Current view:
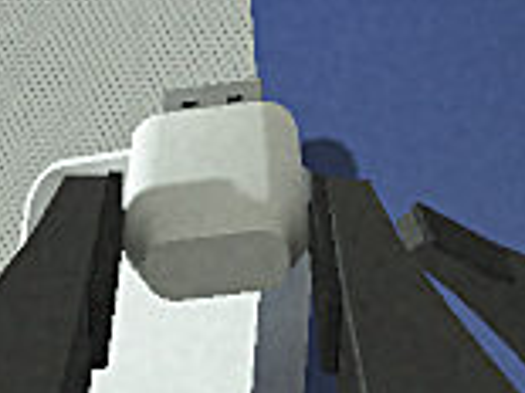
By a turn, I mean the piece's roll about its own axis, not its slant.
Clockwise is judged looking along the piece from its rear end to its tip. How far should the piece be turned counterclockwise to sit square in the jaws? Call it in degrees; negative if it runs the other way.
-8.5
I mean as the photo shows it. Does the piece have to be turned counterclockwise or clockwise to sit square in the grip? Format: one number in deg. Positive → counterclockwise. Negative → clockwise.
-8.5
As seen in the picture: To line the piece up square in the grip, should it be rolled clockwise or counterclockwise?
Clockwise
